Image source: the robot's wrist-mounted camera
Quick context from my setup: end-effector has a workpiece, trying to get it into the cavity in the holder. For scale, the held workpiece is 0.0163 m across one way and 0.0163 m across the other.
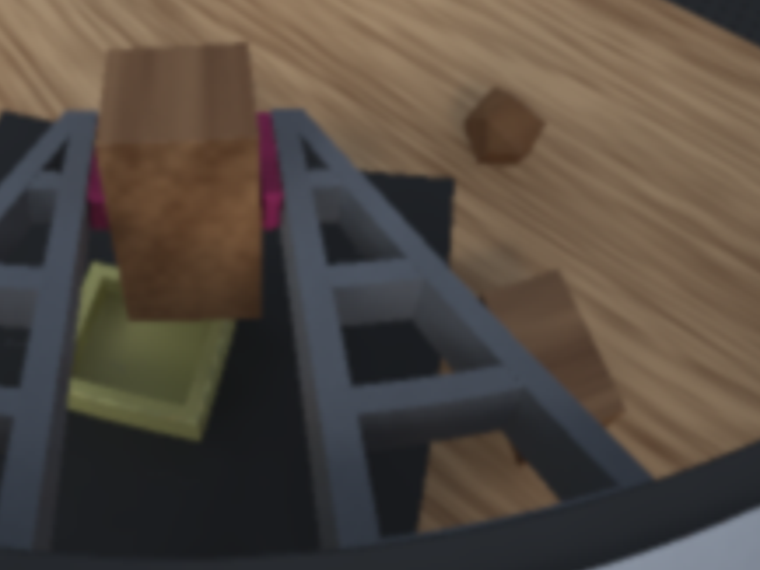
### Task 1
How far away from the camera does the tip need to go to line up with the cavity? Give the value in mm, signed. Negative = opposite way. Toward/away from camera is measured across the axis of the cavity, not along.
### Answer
-3.4

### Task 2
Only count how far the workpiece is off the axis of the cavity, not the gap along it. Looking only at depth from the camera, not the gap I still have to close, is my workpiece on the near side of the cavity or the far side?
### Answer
It's on the far side.

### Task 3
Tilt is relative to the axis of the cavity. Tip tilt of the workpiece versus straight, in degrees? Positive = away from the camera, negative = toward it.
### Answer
-9°

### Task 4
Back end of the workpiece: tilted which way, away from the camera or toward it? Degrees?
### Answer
Away from the camera, 9°

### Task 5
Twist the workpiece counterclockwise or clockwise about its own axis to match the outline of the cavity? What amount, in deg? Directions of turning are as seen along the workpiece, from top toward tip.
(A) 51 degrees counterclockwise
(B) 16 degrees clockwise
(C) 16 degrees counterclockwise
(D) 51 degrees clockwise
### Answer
B

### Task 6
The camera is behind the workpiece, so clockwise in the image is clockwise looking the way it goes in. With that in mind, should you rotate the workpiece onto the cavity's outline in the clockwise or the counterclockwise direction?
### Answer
Rotate it in the clockwise direction.

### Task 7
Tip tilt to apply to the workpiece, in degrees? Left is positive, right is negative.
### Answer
-2°

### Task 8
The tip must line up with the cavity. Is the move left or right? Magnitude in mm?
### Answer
Left, 8.8 mm

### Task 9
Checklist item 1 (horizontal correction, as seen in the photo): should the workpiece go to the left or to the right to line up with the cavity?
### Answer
Left
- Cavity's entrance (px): (141, 339)
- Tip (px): (193, 272)
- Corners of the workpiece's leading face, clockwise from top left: (134, 229), (252, 224), (260, 317), (128, 322)
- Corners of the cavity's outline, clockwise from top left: (102, 276), (217, 300), (185, 406), (61, 375)
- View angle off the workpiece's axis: 37 degrees
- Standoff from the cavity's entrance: 11.6 mm
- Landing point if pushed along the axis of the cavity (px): (198, 308)
